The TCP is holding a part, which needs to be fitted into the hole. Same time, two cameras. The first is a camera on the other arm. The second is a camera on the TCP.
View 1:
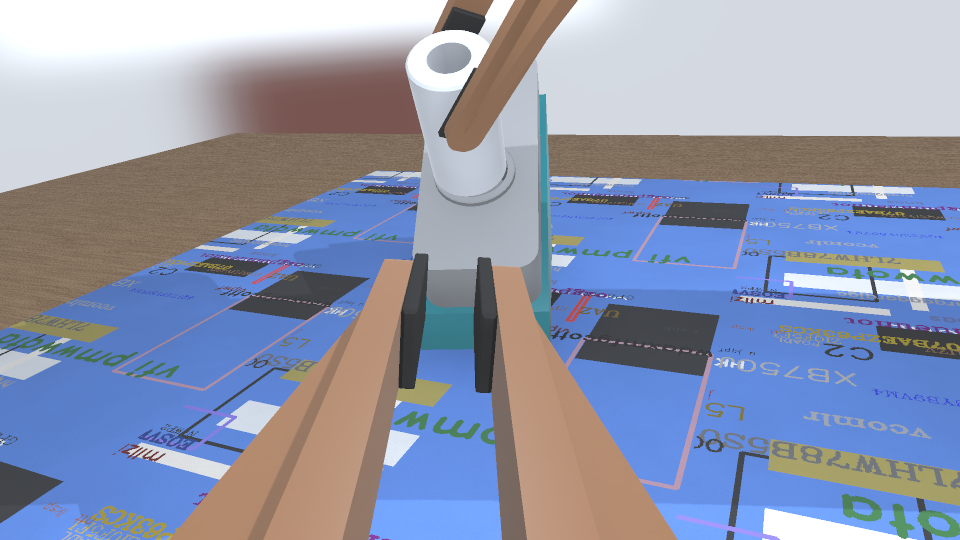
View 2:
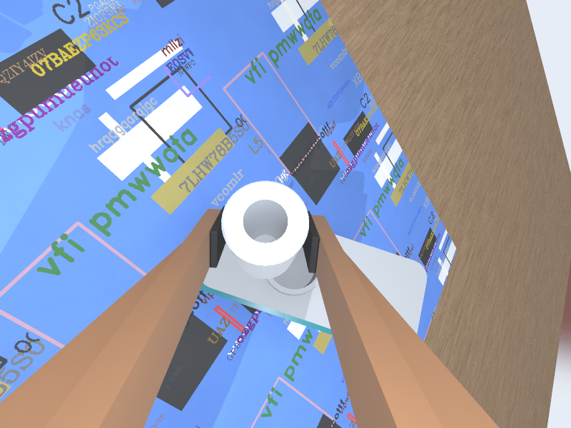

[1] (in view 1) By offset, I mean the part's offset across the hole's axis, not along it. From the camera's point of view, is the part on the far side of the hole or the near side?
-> The near side
